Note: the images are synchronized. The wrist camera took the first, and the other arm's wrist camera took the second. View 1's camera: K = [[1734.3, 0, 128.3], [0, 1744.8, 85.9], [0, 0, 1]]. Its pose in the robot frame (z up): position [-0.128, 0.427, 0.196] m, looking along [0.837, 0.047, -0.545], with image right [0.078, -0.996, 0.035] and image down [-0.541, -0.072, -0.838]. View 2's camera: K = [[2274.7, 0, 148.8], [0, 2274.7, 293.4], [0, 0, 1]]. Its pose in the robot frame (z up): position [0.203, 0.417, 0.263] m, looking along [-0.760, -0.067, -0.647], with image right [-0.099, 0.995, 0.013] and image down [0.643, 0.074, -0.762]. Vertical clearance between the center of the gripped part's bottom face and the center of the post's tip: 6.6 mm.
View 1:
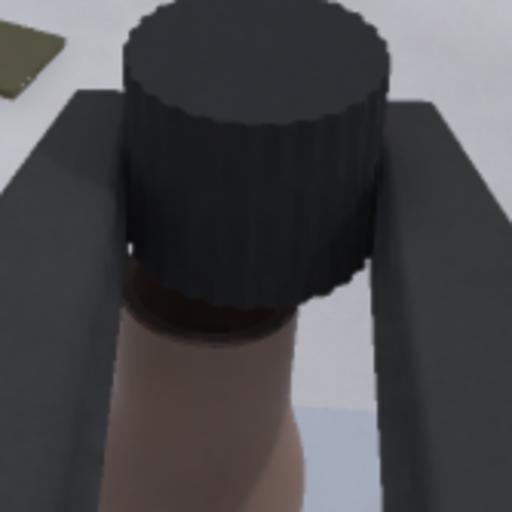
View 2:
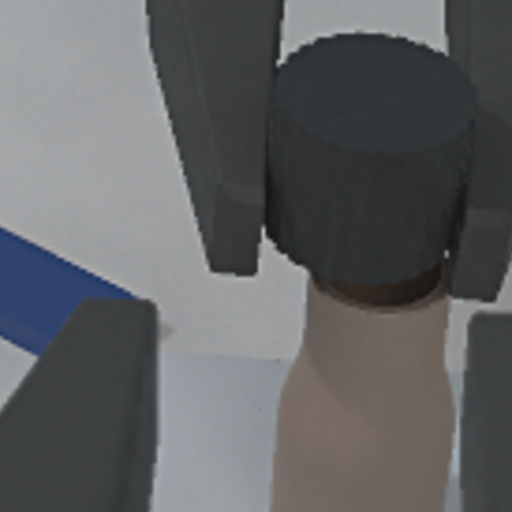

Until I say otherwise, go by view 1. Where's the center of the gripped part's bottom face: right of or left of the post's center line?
Right
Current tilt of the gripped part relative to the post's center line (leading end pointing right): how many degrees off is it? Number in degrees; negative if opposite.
3
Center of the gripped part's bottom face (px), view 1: (249, 228)
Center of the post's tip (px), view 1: (208, 282)
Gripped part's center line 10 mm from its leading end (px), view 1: (253, 135)
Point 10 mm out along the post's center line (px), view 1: (215, 194)
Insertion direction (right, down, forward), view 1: [-0.03, 0.84, 0.54]
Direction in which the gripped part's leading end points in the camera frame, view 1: [0.01, 0.85, 0.53]
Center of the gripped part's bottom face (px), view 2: (357, 220)
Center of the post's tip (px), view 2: (381, 267)
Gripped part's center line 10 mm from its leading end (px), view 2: (367, 151)
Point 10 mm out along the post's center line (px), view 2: (388, 200)
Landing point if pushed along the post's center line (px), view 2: (353, 265)
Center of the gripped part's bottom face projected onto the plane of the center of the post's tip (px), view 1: (244, 286)
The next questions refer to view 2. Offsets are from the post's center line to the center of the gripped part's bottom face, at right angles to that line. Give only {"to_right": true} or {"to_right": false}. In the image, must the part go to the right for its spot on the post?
{"to_right": true}
